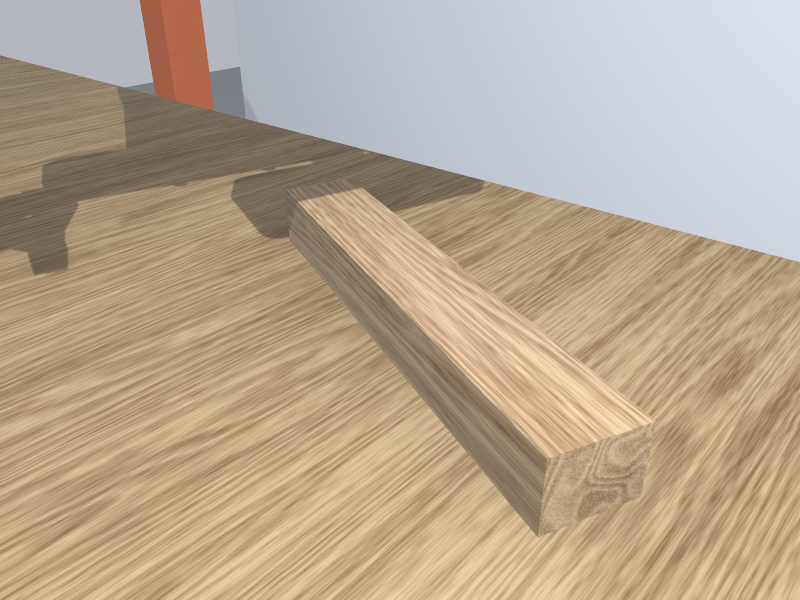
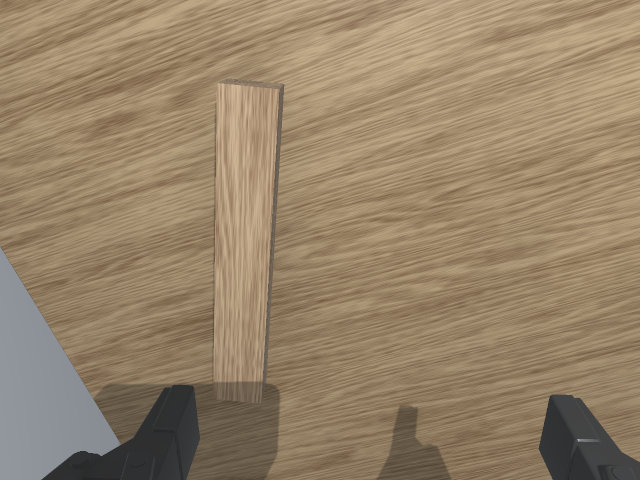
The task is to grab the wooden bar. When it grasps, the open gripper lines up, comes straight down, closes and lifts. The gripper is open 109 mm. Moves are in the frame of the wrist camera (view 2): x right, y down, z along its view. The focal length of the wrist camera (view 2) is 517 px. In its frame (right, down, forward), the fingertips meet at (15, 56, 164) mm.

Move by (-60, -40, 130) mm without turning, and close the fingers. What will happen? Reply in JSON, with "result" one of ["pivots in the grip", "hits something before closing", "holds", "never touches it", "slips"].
{"result": "never touches it"}

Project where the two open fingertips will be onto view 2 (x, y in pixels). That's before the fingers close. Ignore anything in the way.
(146, 266) and (337, 269)

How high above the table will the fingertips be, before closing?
32 mm

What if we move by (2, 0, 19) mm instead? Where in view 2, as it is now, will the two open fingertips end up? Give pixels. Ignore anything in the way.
(214, 395) and (524, 403)
